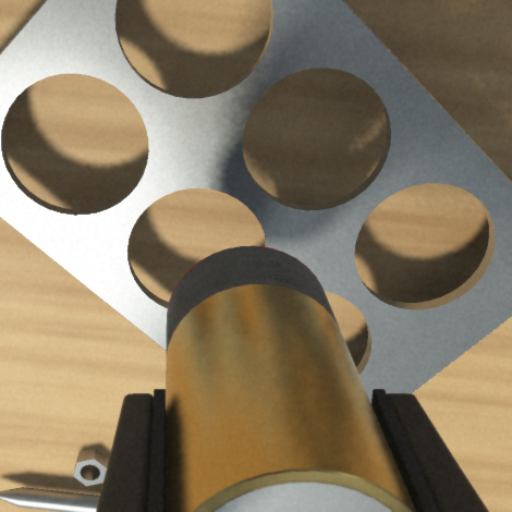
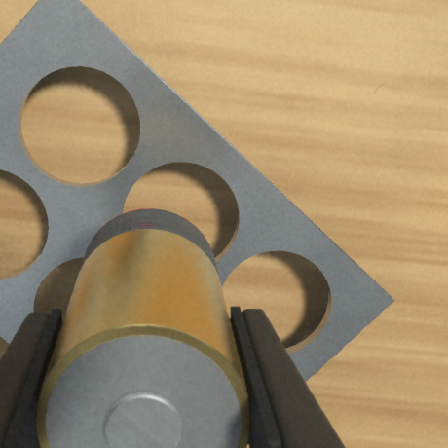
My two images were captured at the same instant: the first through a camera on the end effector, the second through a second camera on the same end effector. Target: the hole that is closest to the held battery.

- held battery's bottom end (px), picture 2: (149, 272)
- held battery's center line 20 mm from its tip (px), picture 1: (258, 376)
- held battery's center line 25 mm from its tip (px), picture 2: (147, 318)
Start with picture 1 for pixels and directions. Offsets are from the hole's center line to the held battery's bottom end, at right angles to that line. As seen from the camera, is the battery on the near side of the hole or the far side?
near
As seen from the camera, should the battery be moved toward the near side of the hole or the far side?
far
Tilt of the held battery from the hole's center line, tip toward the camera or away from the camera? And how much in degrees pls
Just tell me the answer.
0°
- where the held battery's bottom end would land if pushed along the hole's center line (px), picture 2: (150, 227)
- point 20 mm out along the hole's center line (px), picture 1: (199, 292)
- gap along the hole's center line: 35.4 mm
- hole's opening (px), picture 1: (196, 253)
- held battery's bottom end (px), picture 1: (247, 318)
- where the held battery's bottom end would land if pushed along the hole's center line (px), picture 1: (233, 244)
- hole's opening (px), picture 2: (180, 219)
